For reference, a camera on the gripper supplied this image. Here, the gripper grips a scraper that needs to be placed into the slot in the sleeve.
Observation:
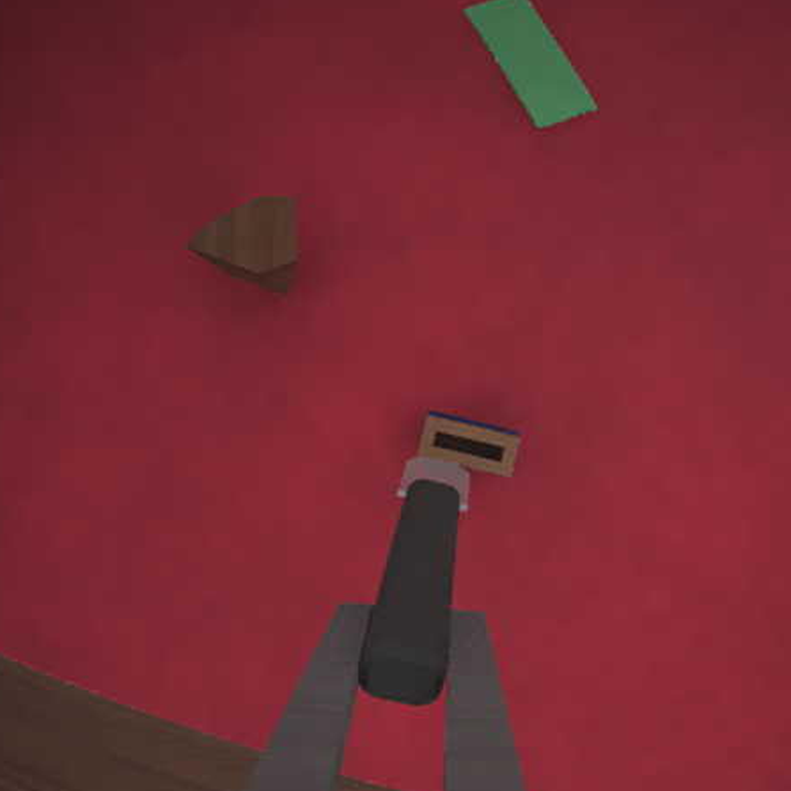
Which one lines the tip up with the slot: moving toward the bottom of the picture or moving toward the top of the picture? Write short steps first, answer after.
Tip at [439, 461], slot at [468, 446]
Gap along the axis ≈ 3.1 mm
Pushed straight in, it lands at [440, 460]
Its miss has a component of 14.0 px toward the bottom of the picture
Scale that way ≈ 2.99 px/mm
Offset = 14.0 / 2.99 = 4.7 mm
Answer: Up
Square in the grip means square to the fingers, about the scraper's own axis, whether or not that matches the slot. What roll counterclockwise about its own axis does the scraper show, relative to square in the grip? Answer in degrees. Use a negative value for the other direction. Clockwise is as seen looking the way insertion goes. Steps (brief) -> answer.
Across its tip, its midline runs from [420, 457] to [458, 466]
Square in the fingers, that would run from [420, 460] to [459, 463]
So it's rolled about 10° clockwise
Answer: -10
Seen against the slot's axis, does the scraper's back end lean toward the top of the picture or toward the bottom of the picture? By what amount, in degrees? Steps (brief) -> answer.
Tip at [439, 461]
50 mm back along its center line: [427, 526]
If it were straight, that would be at [431, 476]
The difference has a component of 50.4 px toward the bottom of the picture
At about 3.89 px/mm, that's 50.4 / 3.89 = 13.0 mm
Its back end leans asin(13.0 / 50) = 15° that way, so its tip points toward the top of the picture
Answer: Down, 15°
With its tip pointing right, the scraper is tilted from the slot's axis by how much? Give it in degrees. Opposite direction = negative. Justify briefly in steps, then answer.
Tip at [439, 461]
50 mm back along its center line: [427, 526]
If it were straight, that would be at [431, 476]
The difference has a component of 4.9 px left
At about 3.93 px/mm, that's 4.9 / 3.93 = 1.2 mm
Its back end leans asin(1.2 / 50) = 1° that way, so its tip points right
Answer: 1
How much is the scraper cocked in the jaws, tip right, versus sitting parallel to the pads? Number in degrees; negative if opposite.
1
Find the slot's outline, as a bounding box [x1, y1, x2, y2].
[432, 430, 505, 462]
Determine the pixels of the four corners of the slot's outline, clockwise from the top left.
[436, 430], [505, 447], [501, 462], [432, 446]
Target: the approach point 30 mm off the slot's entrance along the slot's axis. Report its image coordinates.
[469, 452]
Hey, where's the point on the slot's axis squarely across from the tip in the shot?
[468, 447]
